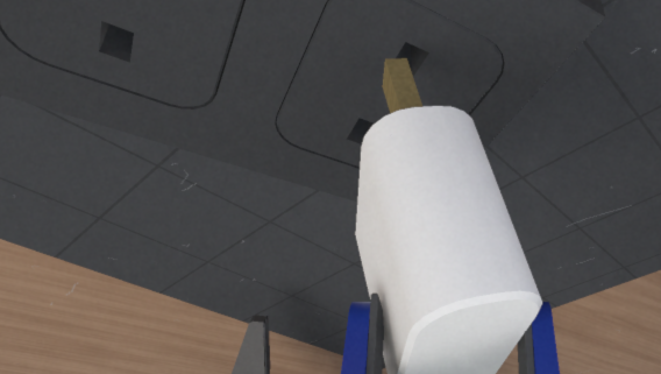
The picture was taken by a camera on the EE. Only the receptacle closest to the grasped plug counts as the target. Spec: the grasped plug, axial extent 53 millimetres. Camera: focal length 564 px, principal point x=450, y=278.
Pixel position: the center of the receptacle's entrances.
x=384, y=99

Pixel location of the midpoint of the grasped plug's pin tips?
x=388, y=115

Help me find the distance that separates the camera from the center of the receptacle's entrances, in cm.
12.5 cm

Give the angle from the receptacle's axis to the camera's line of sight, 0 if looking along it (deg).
43°

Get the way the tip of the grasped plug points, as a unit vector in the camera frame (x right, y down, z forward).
[-0.26, -0.86, 0.44]

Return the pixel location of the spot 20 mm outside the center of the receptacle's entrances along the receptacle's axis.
x=383, y=174

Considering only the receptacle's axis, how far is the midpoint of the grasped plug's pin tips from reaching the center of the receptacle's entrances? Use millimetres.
6 mm

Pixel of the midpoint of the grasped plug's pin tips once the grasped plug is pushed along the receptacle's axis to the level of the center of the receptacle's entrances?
x=388, y=92

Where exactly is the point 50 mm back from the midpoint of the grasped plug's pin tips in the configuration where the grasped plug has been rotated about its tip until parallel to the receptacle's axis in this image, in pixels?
x=386, y=346

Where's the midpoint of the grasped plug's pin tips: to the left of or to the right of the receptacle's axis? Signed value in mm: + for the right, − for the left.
1

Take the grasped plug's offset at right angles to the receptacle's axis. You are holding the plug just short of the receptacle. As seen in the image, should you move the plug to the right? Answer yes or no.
No

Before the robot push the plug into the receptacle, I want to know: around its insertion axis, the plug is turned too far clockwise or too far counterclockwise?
Too far counterclockwise

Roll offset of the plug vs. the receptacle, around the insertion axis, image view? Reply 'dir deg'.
ccw 21

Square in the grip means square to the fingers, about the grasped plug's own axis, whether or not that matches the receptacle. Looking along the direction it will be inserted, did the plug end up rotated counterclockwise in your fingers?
No

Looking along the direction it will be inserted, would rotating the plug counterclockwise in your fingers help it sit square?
Yes

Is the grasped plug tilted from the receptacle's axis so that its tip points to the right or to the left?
left

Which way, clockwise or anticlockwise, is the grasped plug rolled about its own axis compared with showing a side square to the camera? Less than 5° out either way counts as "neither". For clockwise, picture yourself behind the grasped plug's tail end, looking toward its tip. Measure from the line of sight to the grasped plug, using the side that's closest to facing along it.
clockwise

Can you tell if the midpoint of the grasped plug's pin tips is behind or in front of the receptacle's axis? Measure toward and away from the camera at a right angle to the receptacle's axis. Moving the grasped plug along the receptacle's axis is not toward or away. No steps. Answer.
in front

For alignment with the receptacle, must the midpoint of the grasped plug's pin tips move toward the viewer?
no

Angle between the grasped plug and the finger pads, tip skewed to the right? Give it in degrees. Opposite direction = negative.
-15
